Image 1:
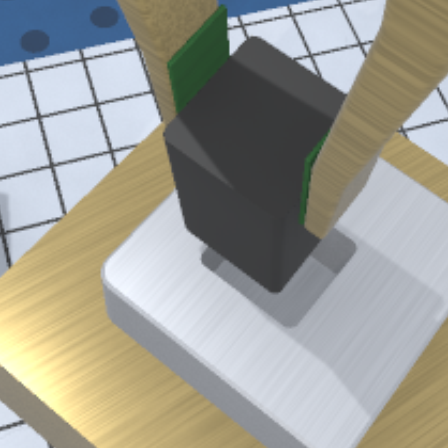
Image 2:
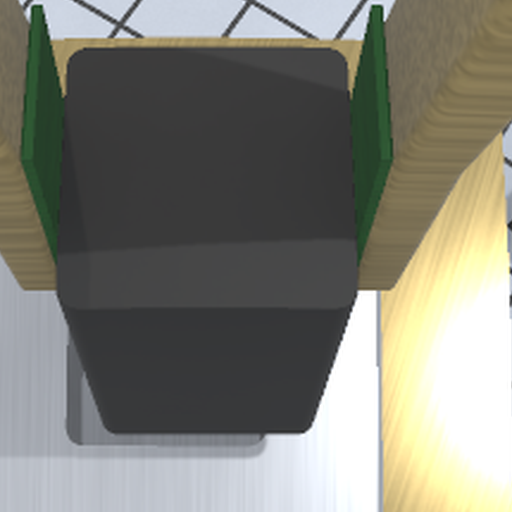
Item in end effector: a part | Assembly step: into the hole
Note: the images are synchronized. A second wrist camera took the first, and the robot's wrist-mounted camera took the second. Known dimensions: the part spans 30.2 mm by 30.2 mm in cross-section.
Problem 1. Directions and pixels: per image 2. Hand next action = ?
Swing the part's tail end 9° down in the image, pivoting on its bottom. Move the part 6.5 mm left. Then guide it straight in.
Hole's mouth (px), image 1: [279, 252]
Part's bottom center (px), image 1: [265, 215]
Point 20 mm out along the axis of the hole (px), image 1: [288, 218]
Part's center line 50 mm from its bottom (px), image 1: [265, 131]
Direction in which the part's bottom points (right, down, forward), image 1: [0.00, 0.41, 0.91]
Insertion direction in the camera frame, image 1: [-0.09, 0.52, 0.85]
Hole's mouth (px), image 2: [166, 346]
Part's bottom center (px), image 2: [207, 333]
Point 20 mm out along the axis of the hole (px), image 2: [161, 324]
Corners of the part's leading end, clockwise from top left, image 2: [106, 237], [309, 237], [314, 434], [101, 434]
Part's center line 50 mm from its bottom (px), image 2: [207, 187]
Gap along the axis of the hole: 13.4 mm
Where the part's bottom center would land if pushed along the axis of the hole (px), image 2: [207, 346]
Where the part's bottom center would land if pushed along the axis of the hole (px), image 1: [260, 238]
